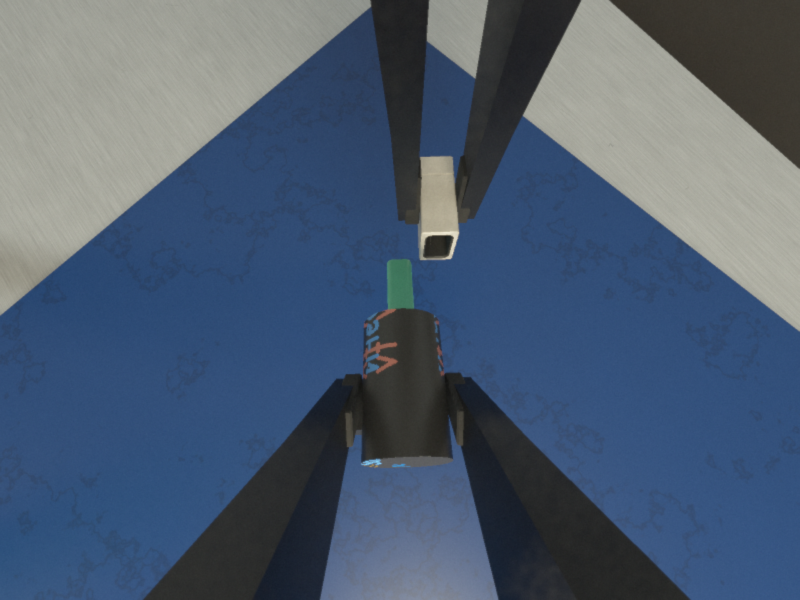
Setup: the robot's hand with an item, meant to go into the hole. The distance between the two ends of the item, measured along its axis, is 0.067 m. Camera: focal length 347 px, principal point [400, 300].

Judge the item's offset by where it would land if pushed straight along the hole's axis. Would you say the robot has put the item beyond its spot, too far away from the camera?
Yes

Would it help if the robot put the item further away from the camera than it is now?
No

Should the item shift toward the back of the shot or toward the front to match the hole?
Toward the front

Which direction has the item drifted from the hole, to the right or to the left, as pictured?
It has drifted to the left.

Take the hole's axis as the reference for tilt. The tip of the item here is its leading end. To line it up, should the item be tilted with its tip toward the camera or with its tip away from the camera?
Tilt it 12° with its tip toward the camera.

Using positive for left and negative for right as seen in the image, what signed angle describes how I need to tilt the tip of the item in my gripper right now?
-2°
